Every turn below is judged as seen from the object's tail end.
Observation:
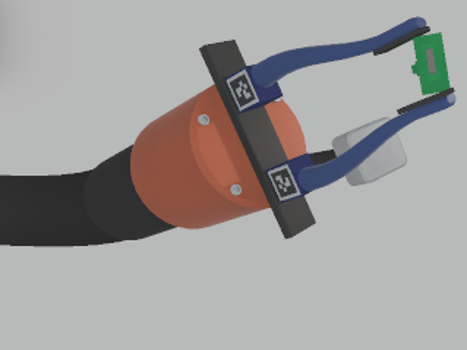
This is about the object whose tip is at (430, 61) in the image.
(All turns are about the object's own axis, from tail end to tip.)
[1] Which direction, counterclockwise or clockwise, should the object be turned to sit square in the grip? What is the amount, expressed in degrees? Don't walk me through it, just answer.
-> 13 degrees clockwise
